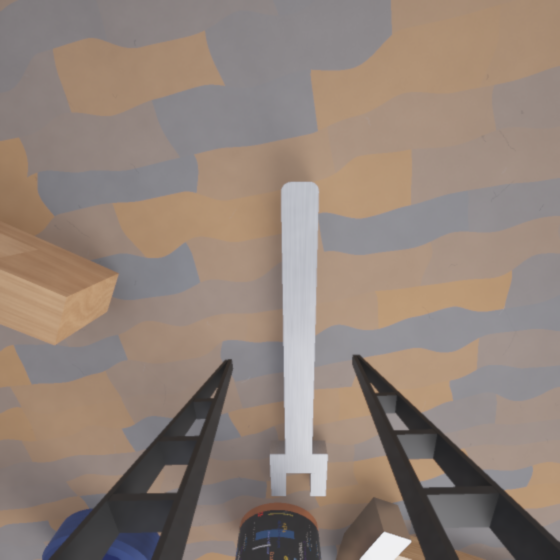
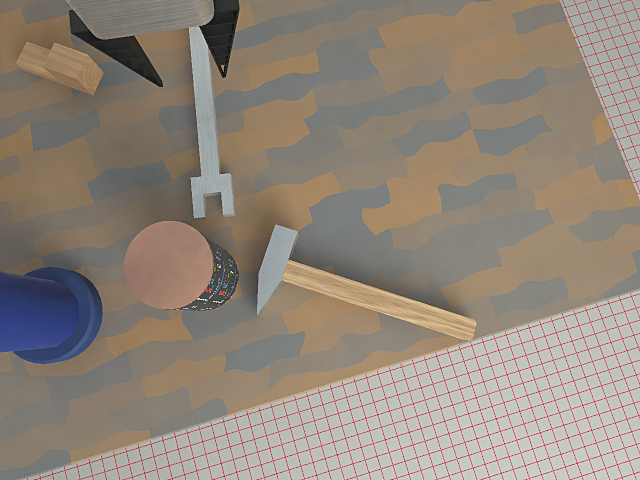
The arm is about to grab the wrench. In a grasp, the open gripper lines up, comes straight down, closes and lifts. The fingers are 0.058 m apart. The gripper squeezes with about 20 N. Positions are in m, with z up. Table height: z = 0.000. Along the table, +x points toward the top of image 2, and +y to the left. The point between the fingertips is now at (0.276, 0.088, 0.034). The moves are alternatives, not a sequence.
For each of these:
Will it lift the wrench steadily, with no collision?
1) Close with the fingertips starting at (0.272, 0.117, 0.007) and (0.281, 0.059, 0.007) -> Yes.
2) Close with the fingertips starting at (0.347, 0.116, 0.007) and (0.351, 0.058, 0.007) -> No.
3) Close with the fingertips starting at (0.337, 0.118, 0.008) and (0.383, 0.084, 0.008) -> No.
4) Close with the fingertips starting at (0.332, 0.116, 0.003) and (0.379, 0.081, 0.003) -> No.
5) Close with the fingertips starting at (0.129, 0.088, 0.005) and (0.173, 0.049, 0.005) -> No.
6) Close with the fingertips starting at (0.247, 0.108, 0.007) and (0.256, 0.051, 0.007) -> Yes.
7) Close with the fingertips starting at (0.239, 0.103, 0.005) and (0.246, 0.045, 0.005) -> Yes.
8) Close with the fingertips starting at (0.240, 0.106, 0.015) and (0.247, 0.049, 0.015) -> No.
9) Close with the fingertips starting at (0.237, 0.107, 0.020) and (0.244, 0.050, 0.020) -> No.
